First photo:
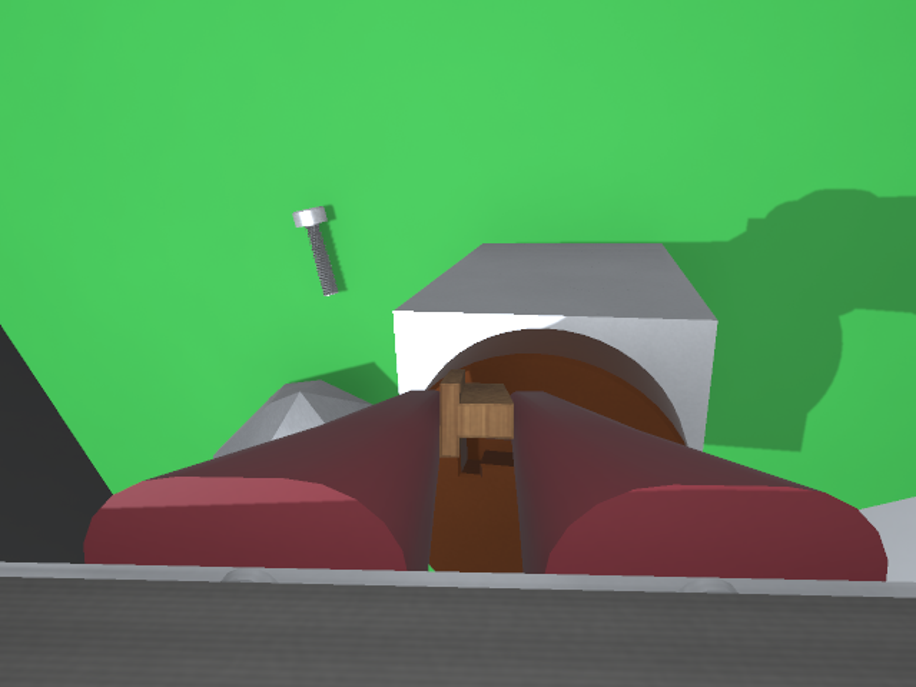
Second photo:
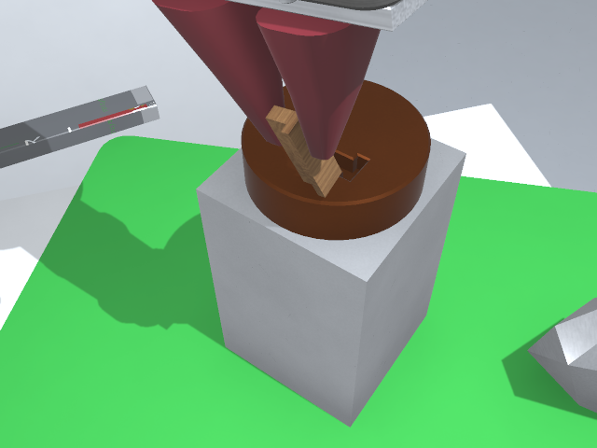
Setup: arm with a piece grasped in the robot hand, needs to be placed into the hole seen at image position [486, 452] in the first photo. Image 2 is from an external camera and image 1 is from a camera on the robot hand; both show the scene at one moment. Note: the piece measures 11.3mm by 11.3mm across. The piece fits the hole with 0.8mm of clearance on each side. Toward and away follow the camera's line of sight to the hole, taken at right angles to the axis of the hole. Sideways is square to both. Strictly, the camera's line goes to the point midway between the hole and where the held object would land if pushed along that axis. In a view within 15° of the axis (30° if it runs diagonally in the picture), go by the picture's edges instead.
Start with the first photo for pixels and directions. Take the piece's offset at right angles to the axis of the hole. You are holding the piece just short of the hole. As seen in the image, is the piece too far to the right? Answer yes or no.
No

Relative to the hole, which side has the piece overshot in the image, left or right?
Left

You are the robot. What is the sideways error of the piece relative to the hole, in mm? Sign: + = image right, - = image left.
-7.1 mm

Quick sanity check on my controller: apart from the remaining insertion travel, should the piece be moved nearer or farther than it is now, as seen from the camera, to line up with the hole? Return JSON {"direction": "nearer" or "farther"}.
{"direction": "farther"}

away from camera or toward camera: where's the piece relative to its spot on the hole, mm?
toward camera, 15.3 mm

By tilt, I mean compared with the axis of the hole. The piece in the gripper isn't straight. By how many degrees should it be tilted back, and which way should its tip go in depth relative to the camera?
20°, tip toward the camera

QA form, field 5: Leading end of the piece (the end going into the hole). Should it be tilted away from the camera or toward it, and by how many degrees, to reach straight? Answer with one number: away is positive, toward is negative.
-20°

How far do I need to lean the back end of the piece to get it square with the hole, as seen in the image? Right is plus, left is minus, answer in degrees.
-4°

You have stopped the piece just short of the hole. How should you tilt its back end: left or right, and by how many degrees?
Left, 4°

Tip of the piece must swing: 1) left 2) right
2
